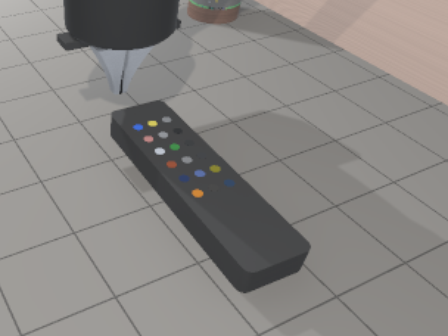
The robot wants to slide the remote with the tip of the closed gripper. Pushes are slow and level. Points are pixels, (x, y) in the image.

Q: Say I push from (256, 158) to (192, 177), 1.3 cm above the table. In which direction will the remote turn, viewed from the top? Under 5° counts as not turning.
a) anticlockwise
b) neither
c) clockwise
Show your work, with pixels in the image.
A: In the image, it goes mostly left.
The center of mass is at (194, 181). Projected to the push's height, it's at (195, 177).
The push's line passes through the center of mass.
Pushing left, through the center of mass, slides it with almost no turn.
Answer: b
